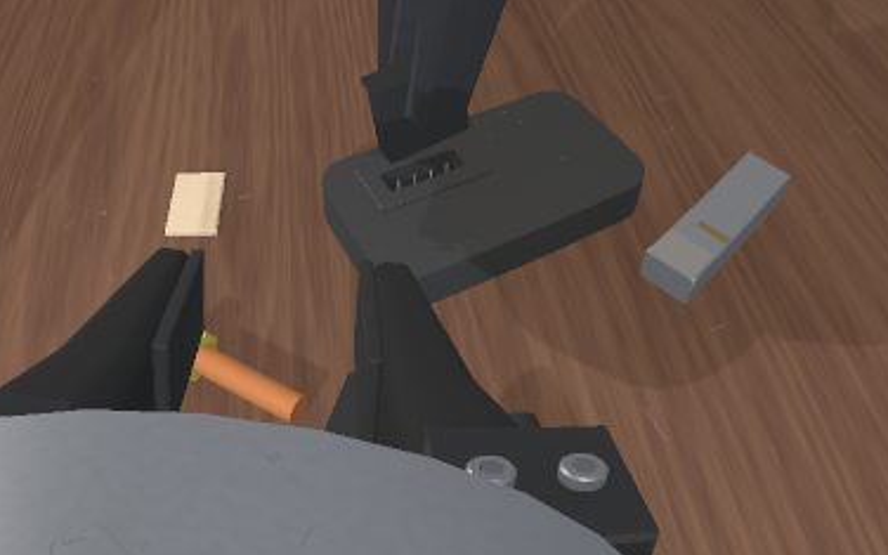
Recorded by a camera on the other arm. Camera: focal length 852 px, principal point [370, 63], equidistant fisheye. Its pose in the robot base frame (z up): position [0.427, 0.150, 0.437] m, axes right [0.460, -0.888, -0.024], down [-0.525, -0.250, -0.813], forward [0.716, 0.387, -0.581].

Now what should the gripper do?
Swing the gripped piece's back end 7° right and 3° farther from the camera, pivoting on its lower end. Shift the gripped piece 10.7 mm farther from the camera. Then push it straight in.
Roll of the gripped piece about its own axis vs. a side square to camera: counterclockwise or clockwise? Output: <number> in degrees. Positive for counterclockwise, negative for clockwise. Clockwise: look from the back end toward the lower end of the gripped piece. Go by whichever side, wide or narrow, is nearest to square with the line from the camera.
22
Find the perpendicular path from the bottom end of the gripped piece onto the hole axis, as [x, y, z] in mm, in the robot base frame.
[9.7, 4.7, 0.0]
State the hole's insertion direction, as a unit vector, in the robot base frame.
[0.00, 0.00, -1.00]
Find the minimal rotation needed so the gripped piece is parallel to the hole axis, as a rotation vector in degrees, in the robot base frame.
[6, 5, 0]
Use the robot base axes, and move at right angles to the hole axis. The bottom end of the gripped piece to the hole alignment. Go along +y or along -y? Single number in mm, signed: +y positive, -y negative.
4.7
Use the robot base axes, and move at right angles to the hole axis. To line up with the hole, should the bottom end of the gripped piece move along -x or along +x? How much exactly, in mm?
9.7 mm +x
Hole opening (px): [422, 169]
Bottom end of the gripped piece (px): [424, 138]
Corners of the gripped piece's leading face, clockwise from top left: [378, 148], [456, 113], [470, 128], [391, 165]
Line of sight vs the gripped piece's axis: 47°
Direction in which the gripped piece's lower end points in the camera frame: [0.16, 0.78, 0.61]
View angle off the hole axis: 47°
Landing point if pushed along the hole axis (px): [423, 192]
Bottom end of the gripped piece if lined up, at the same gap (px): [423, 115]
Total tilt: 8°
